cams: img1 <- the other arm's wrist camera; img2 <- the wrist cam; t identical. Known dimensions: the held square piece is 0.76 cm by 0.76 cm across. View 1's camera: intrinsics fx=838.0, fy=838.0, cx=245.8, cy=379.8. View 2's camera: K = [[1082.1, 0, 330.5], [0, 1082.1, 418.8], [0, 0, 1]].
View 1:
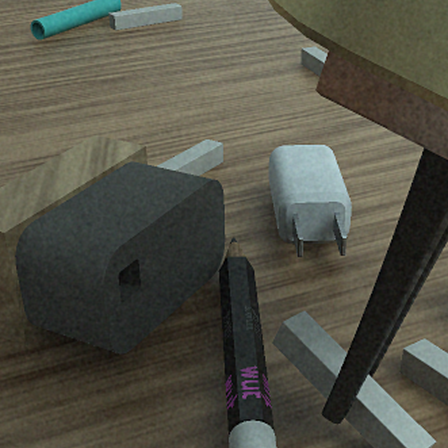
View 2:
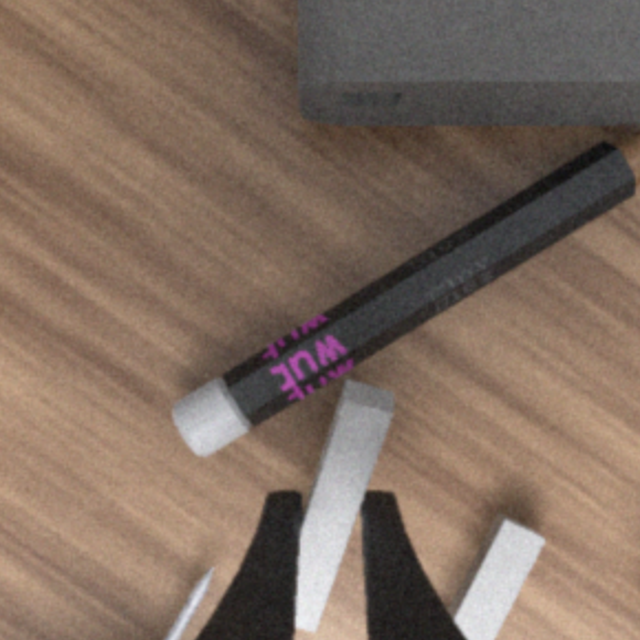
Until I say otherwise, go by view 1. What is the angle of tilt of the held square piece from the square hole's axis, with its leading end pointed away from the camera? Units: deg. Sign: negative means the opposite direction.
1

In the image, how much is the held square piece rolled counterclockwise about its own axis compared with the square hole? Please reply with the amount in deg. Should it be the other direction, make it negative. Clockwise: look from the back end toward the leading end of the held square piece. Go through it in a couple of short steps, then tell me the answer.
Across its leading end, its midline runs from (277, 332) to (299, 321)
Matched to the square hole, that would run from (277, 332) to (299, 321)
So it's rolled about 0°
=> 0

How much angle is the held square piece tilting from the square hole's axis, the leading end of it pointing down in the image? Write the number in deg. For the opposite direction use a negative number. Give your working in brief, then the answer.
Leading end at (288, 326)
30 mm back along its center line: (381, 421)
If it were straight, that would be at (415, 363)
The difference has a component of 64.9 px down in the image
At about 4.68 px/mm, that's 64.9 / 4.68 = 13.9 mm
Its back end leans asin(13.9 / 30) = 28° that way, so its leading end points up in the image
=> -28
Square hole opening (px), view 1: (130, 280)
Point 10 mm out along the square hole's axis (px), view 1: (164, 290)
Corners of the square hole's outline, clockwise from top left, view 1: (118, 273), (138, 257), (141, 287), (121, 304)
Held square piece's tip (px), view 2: (369, 395)
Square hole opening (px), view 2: (370, 99)
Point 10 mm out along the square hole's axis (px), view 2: (370, 168)
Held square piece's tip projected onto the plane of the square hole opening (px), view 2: (370, 99)
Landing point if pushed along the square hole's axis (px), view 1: (130, 281)
